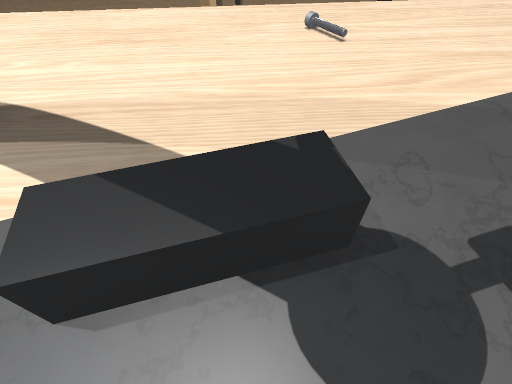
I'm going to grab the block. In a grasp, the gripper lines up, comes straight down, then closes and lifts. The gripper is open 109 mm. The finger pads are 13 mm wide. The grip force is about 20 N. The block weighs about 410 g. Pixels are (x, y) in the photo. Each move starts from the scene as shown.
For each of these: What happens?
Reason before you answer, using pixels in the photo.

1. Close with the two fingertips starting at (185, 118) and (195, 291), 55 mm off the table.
Way in: clear.
Between the pads: nothing. They close 8 mm short of it.
Answer: The fingers miss it, and close on air.

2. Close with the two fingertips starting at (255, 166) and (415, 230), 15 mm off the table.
Way in: clear.
The fingers overlap it by 33 mm from their tips.
They meet a corner or a slope.
That's too steep for friction to hold.
Answer: It slips out as the fingers close.

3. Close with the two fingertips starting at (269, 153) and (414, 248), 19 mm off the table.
Way in: clear.
The fingers overlap it by 28 mm from their tips.
They meet a corner or a slope.
That's too steep for friction to hold.
Answer: It slips out as the fingers close.
